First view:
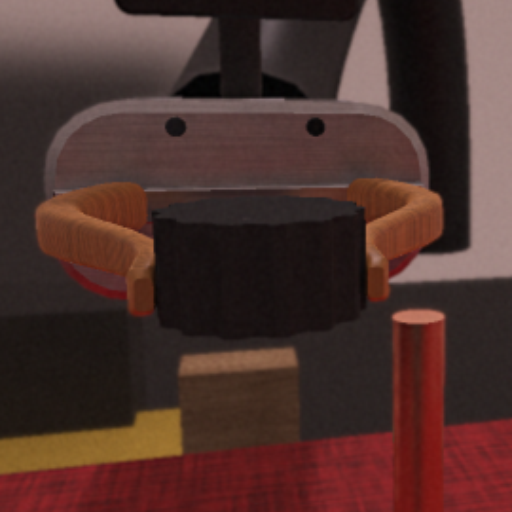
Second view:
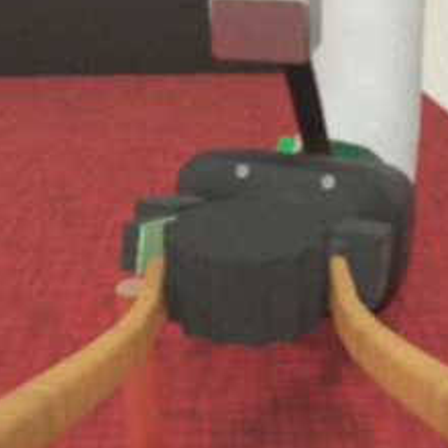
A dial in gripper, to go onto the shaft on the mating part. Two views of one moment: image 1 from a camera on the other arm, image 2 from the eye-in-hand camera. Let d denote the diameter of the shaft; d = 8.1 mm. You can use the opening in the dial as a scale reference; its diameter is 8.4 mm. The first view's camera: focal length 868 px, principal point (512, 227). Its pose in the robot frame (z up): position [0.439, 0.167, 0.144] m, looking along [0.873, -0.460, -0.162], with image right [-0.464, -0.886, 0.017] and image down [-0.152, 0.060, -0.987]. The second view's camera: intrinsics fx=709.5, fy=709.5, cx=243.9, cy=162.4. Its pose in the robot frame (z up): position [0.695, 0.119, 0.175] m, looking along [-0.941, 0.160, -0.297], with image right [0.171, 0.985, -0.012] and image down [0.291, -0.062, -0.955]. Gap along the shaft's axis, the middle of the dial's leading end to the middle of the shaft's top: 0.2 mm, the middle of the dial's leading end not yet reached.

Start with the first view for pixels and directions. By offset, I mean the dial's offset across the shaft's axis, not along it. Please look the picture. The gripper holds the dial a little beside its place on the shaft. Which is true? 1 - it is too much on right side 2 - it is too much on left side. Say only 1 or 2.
2

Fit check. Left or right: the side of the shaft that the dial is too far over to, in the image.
Left

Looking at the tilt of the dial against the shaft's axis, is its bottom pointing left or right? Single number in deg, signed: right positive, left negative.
0.1

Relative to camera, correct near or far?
Near

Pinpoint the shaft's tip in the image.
(418, 316)

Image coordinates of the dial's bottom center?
(264, 311)

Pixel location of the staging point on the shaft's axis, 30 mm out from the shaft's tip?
(418, 122)

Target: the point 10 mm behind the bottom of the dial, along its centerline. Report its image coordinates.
(262, 248)

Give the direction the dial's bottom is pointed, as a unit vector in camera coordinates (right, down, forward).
[-0.02, 0.99, 0.16]

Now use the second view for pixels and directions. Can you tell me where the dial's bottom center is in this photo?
(246, 304)

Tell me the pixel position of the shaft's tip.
(135, 287)

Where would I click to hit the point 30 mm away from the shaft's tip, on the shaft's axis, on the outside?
(126, 146)

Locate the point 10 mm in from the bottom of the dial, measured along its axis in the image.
(246, 257)

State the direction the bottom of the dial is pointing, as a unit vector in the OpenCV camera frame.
[0.01, 0.96, 0.30]

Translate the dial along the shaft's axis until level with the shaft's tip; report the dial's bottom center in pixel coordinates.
(246, 305)

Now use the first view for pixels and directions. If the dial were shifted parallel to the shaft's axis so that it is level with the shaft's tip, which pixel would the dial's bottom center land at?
(264, 312)

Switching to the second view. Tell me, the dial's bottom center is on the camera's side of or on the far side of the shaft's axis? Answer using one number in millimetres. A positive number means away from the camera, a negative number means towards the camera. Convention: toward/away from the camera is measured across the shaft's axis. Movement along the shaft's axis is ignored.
-10

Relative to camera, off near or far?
Near
